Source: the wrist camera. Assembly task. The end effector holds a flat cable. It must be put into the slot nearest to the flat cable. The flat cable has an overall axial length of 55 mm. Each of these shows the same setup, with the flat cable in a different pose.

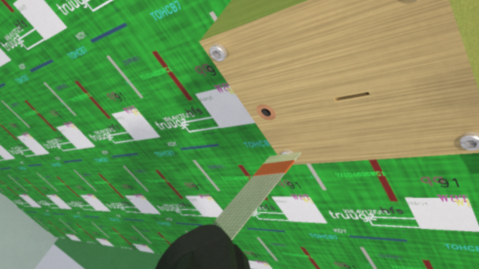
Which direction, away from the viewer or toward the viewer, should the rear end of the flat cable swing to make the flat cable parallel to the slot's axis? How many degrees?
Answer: away, 11°
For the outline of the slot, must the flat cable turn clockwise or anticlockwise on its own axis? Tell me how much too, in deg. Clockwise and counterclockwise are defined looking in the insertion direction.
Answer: clockwise, 1°
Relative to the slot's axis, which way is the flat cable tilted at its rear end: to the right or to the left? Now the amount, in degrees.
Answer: left, 7°
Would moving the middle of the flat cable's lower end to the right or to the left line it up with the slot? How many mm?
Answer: right, 9 mm
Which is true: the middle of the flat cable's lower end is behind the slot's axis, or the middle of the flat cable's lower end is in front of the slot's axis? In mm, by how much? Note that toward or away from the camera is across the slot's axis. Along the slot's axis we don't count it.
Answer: behind, 1 mm
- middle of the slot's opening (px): (351, 97)

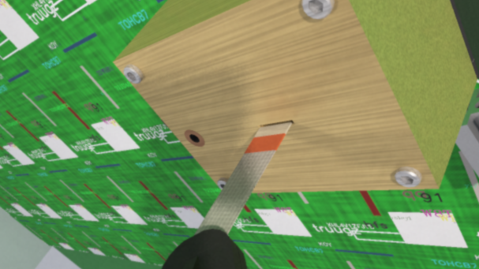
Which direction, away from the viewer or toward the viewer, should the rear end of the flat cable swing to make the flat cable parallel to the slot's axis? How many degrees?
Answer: 0°
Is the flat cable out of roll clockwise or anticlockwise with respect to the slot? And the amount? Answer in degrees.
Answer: 0°
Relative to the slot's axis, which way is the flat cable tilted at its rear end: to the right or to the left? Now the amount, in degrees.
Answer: 0°
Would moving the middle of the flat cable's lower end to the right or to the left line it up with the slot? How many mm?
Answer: 0 mm
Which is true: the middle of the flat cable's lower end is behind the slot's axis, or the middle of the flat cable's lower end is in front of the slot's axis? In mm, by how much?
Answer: 0 mm
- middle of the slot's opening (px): (275, 125)

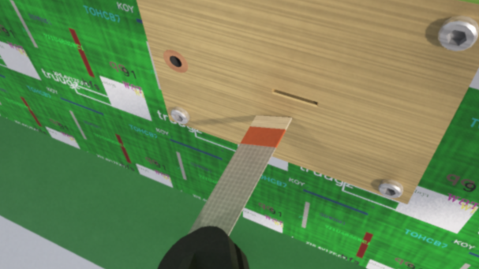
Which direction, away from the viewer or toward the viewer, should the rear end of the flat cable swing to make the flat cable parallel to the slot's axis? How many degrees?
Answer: toward, 2°
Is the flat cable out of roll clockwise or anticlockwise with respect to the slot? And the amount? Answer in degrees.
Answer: anticlockwise, 20°
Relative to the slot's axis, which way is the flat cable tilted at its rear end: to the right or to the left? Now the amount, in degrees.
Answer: right, 1°
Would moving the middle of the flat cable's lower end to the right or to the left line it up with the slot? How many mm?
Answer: right, 2 mm
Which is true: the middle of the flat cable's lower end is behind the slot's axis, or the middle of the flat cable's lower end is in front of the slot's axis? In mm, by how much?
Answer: behind, 10 mm
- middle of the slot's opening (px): (294, 97)
